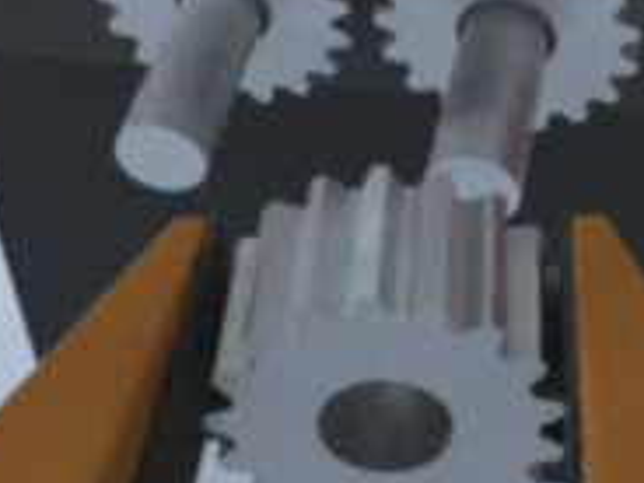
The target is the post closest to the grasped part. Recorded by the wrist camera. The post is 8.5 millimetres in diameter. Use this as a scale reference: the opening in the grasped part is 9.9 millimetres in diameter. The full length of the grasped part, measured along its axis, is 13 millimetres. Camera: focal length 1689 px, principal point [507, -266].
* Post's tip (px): [472, 191]
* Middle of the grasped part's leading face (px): [396, 291]
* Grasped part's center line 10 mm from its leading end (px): [388, 396]
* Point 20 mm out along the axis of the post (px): [428, 392]
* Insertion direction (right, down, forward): [0.15, -0.56, 0.81]
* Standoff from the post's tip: 15.4 mm
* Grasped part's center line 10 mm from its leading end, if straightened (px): [368, 404]
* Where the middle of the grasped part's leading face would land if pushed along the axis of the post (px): [433, 141]
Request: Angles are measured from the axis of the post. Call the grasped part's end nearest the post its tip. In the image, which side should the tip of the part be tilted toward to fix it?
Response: Right
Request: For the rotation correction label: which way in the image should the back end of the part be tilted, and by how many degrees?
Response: Left, 7°
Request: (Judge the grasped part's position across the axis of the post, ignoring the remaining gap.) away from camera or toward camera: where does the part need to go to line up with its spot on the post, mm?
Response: away from camera, 5.1 mm
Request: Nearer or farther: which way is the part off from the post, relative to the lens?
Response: Nearer
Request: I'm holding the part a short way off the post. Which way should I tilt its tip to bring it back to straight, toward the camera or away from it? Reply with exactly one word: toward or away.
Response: toward
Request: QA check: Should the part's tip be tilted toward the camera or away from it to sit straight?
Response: The tip should be tilted 7° toward the camera.
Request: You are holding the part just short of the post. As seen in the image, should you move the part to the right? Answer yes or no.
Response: Yes
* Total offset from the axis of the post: 6.6 mm
